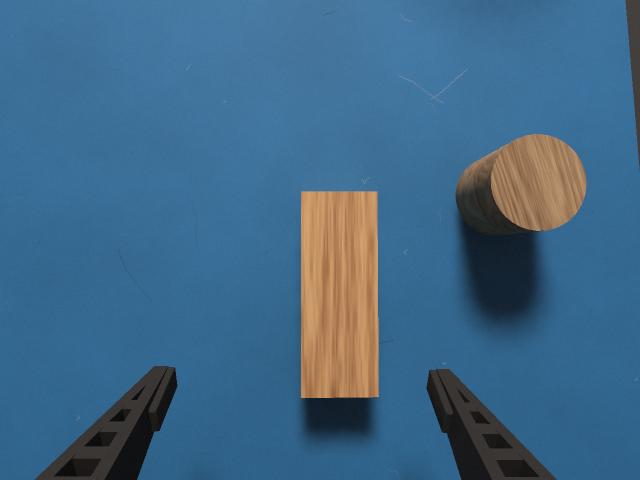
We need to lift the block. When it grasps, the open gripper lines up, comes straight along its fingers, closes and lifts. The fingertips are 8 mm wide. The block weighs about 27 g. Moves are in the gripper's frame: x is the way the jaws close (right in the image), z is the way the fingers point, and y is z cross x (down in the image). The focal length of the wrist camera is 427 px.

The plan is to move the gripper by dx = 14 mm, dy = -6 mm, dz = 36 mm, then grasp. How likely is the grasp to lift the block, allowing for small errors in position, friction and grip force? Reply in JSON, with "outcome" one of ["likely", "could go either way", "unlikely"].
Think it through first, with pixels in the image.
Open fingertips: [239, 300] and [442, 303]
Their height above the table: 17 mm
Way in: clear.
The fingers overlap it by 4 mm from their tips.
Width at the pads: 28 mm
Once gripped, the pads press on it head-on.
Weight: about 27 g
Center of mass: [337, 291]
The pads can hold that.
Answer: {"outcome": "likely"}
